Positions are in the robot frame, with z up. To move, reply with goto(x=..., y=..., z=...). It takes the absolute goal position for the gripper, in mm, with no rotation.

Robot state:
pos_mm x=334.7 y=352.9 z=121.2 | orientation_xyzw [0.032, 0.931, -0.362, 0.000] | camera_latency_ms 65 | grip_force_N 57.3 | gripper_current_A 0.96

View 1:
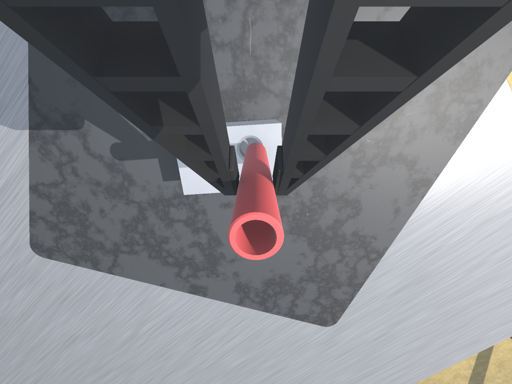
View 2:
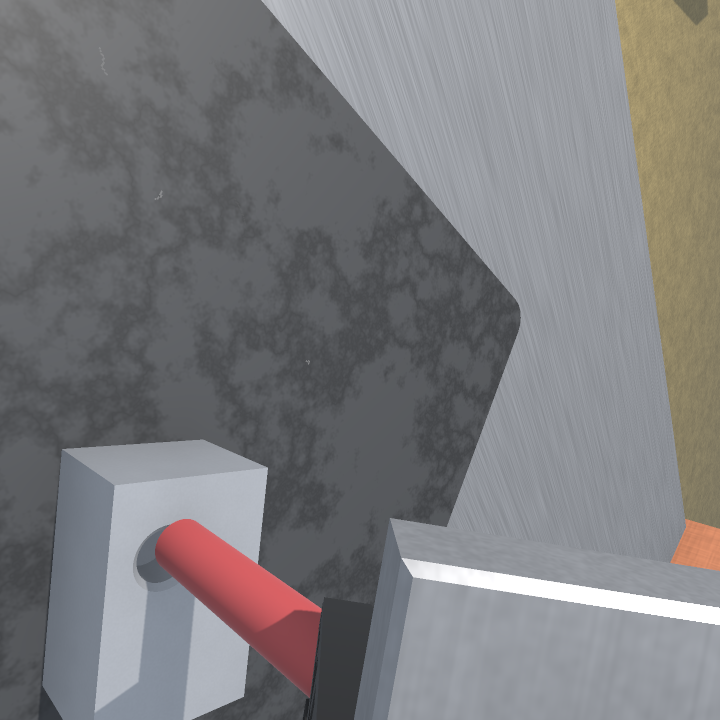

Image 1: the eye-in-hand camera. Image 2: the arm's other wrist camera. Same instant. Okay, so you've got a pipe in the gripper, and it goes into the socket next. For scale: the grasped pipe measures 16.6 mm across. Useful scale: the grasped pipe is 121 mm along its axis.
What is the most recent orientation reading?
[0.032, 0.931, -0.362, 0.000]
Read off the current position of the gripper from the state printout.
x=334.7 y=352.9 z=121.2
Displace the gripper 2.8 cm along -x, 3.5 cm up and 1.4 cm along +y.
goto(x=306.7, y=366.9, z=156.2)
